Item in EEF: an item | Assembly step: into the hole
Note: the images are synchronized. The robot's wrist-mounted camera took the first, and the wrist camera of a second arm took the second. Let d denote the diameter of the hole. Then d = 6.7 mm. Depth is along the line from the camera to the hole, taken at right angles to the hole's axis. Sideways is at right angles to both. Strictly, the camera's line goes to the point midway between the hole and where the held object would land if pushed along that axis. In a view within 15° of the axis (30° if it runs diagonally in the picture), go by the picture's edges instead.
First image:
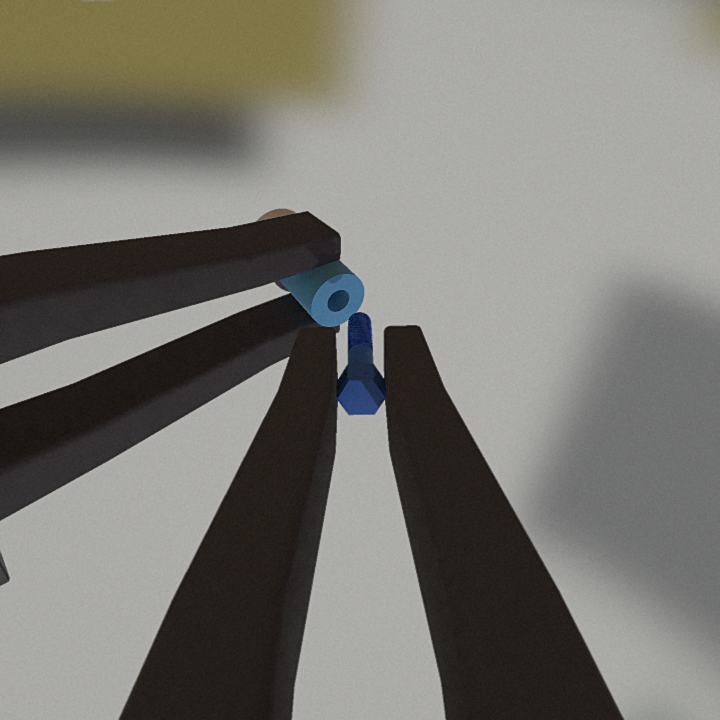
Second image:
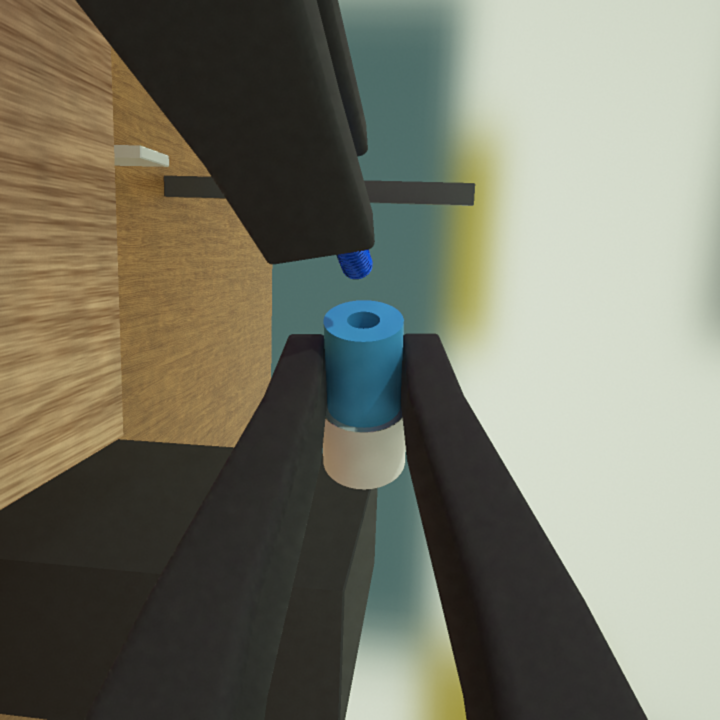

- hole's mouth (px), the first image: [338, 300]
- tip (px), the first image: [359, 322]
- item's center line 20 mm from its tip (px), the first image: [360, 361]
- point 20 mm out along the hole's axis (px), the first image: [378, 342]
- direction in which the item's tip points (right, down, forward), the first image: [-0.01, -0.49, 0.87]
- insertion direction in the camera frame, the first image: [-0.51, -0.56, 0.65]
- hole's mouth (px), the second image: [363, 319]
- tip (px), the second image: [357, 266]
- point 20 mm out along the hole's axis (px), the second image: [363, 225]
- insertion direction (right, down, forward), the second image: [0.01, 0.82, 0.57]
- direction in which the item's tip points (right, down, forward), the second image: [0.19, 0.42, 0.89]
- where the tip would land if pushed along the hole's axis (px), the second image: [358, 321]
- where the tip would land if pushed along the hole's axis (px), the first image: [336, 298]
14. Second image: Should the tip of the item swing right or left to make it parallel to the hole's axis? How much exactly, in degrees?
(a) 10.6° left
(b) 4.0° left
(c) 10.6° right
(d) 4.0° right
a
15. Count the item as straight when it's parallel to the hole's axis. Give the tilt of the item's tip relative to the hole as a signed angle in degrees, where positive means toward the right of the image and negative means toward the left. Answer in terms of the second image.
+10.6°
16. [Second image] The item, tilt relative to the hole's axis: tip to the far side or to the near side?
far side
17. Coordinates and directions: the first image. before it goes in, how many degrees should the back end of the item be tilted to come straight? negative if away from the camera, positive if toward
-27.3°
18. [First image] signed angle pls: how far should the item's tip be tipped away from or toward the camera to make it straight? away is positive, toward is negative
-27.3°
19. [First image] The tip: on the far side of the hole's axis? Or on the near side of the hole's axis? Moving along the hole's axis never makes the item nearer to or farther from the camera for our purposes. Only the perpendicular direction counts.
near side
